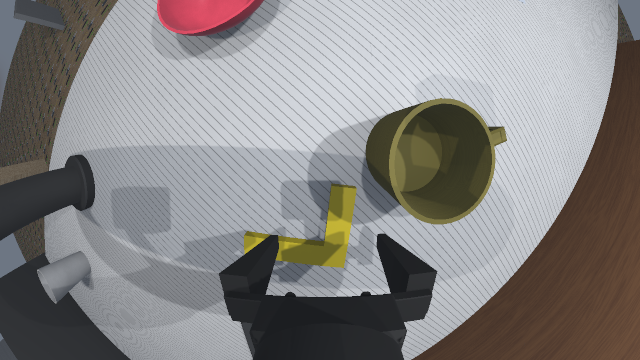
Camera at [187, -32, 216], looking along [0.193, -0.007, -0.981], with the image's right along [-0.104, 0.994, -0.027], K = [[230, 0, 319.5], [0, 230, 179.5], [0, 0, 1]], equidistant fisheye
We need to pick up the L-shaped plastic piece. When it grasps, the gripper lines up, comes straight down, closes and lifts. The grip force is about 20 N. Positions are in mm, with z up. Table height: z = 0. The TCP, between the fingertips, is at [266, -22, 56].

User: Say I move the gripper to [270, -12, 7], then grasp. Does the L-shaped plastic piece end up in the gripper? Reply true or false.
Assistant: true

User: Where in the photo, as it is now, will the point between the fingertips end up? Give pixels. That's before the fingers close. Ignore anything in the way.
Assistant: [337, 224]

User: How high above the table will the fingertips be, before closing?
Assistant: 7 mm

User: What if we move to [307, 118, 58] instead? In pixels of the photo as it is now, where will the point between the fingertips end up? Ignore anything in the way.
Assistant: [463, 285]

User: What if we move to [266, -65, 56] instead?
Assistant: [272, 235]

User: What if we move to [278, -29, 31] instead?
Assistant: [318, 240]
